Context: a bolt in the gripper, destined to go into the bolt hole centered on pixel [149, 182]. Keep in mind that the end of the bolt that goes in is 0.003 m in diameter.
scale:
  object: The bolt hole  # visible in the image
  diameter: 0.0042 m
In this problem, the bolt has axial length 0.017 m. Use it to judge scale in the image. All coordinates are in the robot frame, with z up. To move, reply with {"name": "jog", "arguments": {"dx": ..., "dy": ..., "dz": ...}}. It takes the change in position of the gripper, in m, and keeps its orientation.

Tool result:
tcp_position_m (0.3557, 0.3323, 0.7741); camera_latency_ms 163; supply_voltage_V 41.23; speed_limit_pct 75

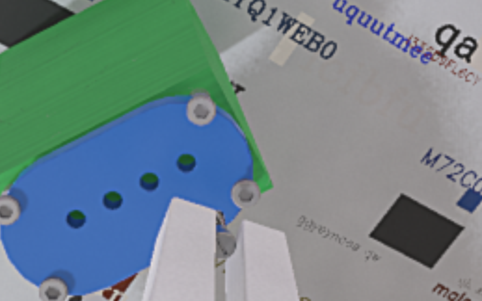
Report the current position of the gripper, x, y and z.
(0.3557, 0.3323, 0.7741)
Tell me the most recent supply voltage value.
41.23 V
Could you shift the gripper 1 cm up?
{"name": "jog", "arguments": {"dx": 0.0000, "dy": 0.0000, "dz": 0.0100}}
